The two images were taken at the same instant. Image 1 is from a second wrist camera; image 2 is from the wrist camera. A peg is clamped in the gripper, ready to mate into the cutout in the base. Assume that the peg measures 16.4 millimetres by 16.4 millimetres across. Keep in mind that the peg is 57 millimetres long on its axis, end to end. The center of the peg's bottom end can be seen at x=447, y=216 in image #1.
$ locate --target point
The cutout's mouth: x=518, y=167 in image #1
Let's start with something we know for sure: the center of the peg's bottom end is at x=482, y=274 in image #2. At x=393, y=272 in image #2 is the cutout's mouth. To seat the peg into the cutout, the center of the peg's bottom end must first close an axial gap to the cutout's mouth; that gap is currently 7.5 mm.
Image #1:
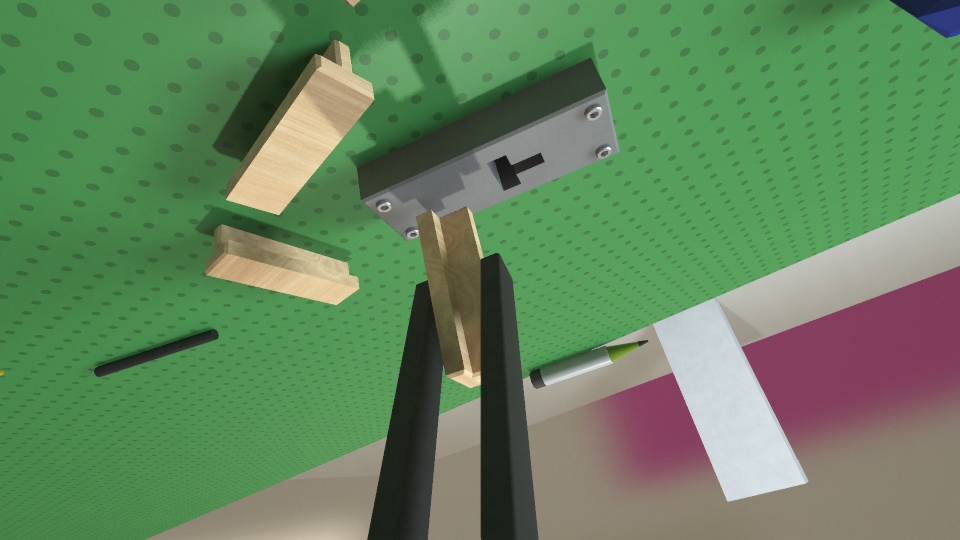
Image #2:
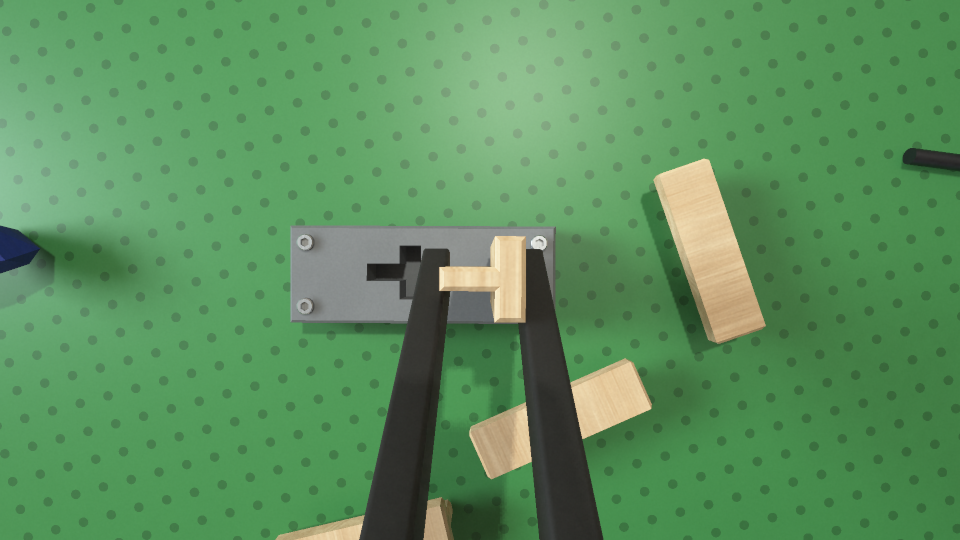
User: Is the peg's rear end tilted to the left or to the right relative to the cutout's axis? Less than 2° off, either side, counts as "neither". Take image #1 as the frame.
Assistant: neither
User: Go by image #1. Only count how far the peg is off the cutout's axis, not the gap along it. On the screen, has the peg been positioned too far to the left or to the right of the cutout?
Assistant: It has been positioned too far to the left.
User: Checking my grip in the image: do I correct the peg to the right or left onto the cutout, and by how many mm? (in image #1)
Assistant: Right, 27.9 mm
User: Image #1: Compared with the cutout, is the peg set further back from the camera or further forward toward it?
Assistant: Further back
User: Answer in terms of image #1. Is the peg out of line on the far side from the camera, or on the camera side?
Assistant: On the far side from the camera, 5.6 mm.
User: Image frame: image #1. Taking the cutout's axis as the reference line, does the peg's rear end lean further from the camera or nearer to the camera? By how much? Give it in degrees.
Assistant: 0.0°
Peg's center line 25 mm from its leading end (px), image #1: x=461, y=279
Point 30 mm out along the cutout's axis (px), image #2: x=372, y=273
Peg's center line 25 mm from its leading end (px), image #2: x=482, y=275
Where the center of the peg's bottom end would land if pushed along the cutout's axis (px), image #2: x=482, y=273
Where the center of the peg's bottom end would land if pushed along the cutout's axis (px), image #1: x=443, y=199
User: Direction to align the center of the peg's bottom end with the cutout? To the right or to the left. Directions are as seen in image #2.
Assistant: Left
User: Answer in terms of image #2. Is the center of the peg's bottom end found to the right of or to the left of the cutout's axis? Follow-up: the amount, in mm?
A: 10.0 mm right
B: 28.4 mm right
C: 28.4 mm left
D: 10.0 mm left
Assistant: B
